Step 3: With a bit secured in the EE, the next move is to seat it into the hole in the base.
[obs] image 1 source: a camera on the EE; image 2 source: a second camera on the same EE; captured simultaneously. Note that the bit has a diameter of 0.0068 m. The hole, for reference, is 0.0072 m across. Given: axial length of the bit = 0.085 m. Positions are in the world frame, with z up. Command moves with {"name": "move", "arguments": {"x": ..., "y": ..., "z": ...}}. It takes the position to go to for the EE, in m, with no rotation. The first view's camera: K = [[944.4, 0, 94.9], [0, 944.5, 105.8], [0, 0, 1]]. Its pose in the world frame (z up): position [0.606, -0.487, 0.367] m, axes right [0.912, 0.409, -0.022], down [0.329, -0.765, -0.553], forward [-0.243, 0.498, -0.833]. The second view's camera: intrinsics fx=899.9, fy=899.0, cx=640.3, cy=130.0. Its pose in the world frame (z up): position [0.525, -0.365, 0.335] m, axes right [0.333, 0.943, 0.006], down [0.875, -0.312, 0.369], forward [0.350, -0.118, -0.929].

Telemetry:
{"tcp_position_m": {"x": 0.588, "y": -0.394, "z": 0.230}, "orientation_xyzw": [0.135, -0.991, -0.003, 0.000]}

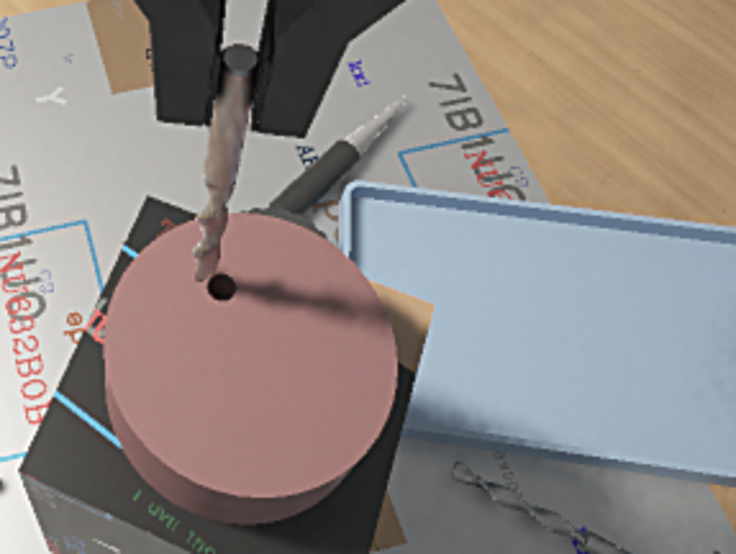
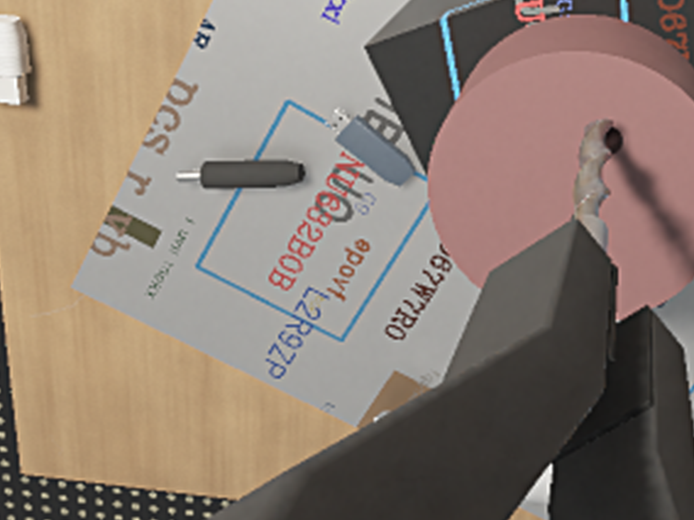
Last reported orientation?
[0.135, -0.991, -0.003, 0.000]
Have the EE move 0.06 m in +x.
{"name": "move", "arguments": {"x": 0.648, "y": -0.394, "z": 0.230}}
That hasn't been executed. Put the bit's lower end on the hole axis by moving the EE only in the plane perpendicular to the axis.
{"name": "move", "arguments": {"x": 0.593, "y": -0.394, "z": 0.230}}
